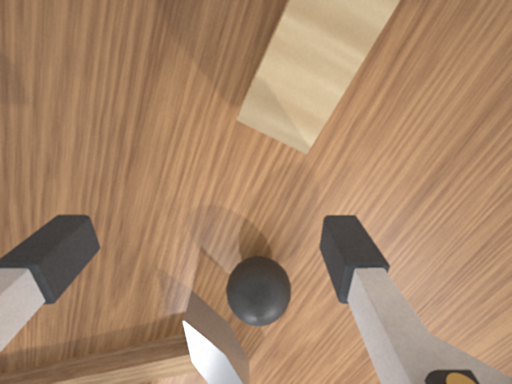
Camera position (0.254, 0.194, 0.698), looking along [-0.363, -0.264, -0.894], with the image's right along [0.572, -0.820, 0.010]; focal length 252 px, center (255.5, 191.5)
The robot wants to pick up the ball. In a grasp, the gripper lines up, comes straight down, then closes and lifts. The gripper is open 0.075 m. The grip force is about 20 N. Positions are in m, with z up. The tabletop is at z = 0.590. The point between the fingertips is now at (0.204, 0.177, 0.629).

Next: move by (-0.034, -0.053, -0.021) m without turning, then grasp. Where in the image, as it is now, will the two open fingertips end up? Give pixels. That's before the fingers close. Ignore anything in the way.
(198, 301) and (345, 300)

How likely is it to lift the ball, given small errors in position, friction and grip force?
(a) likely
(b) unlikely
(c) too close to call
a

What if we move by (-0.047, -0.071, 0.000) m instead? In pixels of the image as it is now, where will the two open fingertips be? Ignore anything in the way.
(210, 369) and (367, 368)
